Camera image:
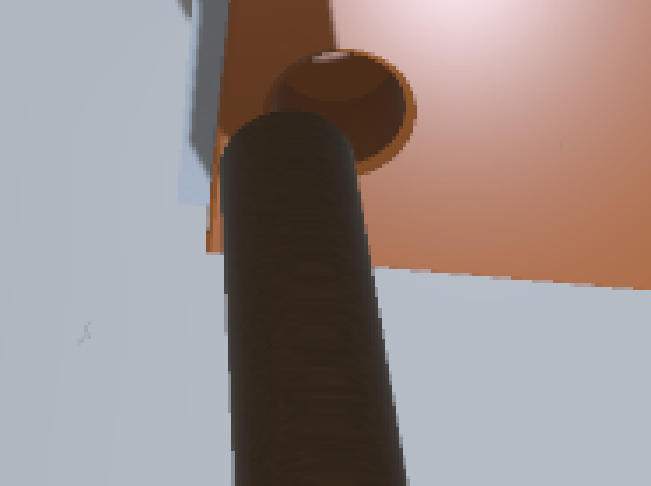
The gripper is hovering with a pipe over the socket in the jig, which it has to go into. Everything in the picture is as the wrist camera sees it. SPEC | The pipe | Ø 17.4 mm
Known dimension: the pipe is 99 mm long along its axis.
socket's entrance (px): x=338, y=116
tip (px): x=286, y=168
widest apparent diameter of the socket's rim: 134 px
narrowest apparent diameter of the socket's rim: 112 px
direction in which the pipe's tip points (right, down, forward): [0.01, -0.69, 0.72]
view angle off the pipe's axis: 35 degrees
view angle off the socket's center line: 33 degrees
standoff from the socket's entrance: 9.0 mm
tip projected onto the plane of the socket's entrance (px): x=287, y=128

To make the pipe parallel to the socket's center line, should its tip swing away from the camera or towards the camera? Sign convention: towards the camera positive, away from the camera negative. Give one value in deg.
1

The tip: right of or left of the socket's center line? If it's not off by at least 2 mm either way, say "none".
left

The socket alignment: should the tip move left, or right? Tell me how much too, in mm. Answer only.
right, 6.8 mm

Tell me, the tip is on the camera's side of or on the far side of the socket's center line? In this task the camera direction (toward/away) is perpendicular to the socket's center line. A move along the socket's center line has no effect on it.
far side
